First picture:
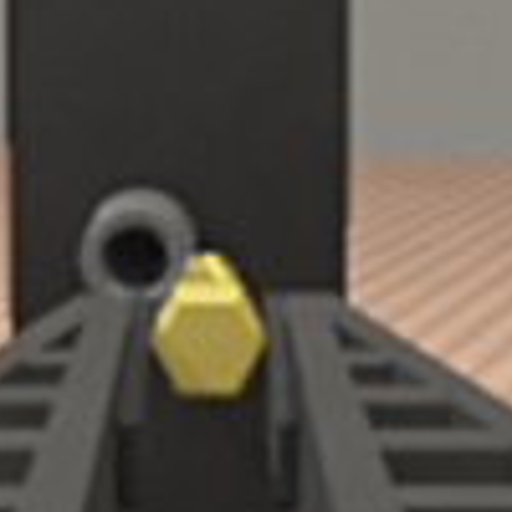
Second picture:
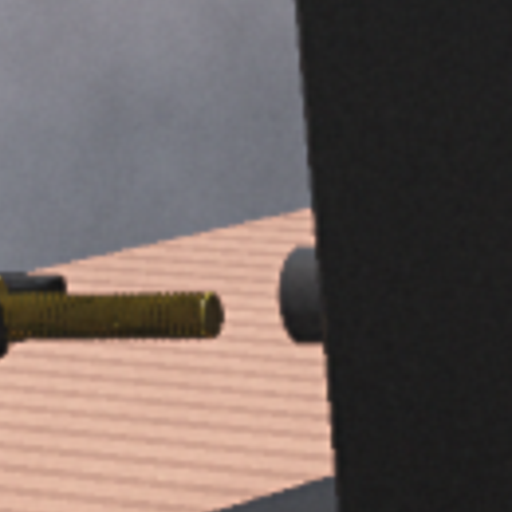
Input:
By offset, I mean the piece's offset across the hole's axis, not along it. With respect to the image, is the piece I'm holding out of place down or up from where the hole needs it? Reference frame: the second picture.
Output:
down
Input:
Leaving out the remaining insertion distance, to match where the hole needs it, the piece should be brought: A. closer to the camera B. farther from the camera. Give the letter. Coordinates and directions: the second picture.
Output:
B
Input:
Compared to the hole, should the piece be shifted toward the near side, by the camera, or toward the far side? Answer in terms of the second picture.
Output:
Toward the far side, 6.1 mm.
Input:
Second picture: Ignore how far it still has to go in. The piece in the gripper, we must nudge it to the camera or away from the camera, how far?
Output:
Away from the camera, 6.1 mm.
